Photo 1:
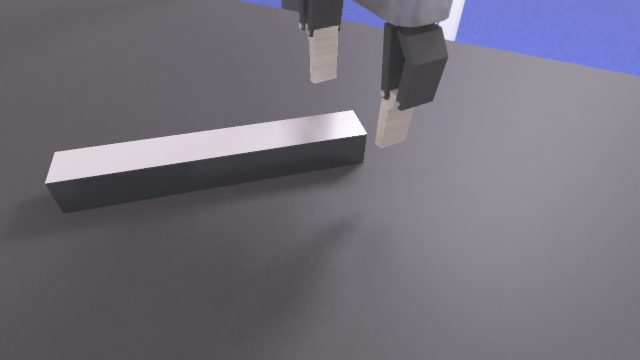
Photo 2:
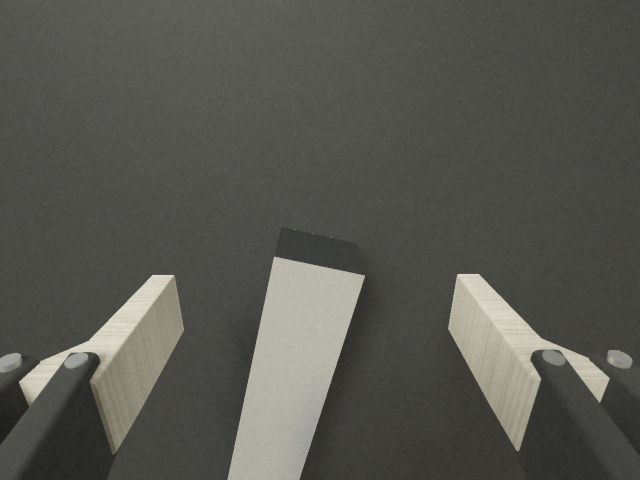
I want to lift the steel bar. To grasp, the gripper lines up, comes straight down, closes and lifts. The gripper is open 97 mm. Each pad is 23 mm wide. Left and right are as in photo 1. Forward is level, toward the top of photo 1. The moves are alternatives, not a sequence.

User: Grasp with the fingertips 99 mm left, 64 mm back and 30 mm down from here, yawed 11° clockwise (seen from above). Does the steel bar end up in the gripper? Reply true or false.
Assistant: false

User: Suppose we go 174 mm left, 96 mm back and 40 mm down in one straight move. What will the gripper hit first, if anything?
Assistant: The steel bar
